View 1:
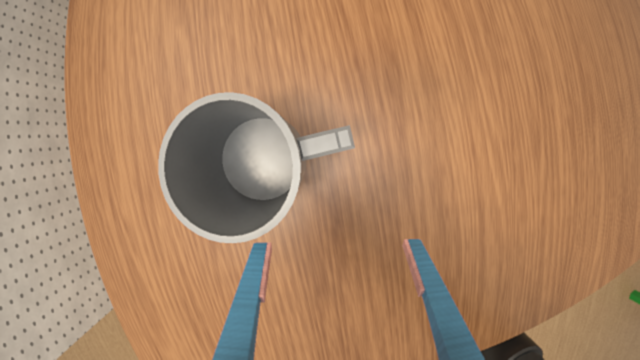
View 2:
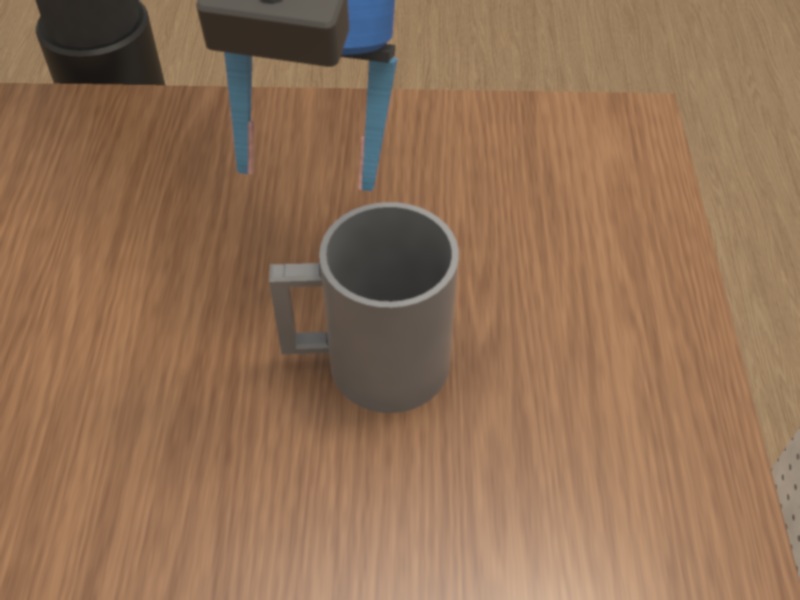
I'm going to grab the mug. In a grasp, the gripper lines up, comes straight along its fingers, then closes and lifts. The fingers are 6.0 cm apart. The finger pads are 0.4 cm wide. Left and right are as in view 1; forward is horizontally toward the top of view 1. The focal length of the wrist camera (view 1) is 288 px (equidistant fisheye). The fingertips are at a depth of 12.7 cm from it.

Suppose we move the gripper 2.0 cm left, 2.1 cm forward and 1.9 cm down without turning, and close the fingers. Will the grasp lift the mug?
Yes.

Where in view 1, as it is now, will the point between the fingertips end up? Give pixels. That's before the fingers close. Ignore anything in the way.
[295, 191]

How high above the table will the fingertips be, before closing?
9.1 cm
